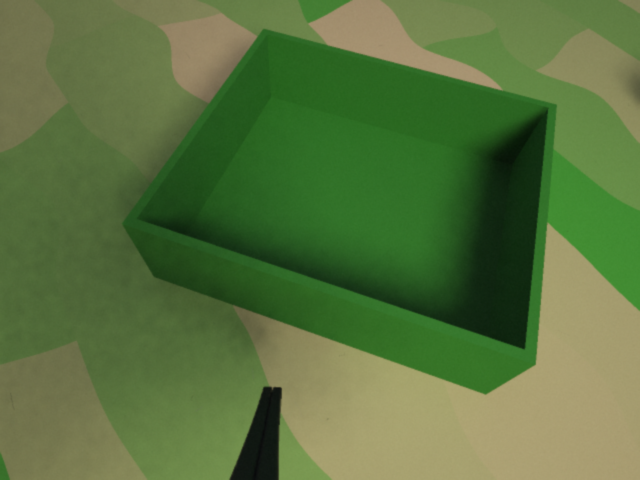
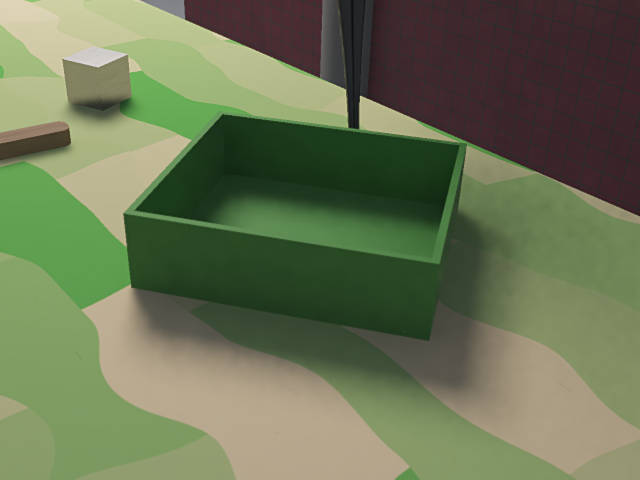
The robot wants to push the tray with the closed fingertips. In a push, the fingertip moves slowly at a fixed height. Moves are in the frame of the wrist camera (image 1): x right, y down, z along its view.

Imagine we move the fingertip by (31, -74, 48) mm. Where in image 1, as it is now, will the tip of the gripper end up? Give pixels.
(349, 201)

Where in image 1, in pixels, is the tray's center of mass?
(358, 198)

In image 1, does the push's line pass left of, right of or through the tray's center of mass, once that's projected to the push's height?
Through it

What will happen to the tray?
It slides along with almost no turn.

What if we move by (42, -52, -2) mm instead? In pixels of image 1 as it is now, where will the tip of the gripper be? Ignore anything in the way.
(388, 251)

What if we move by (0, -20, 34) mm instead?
(281, 320)
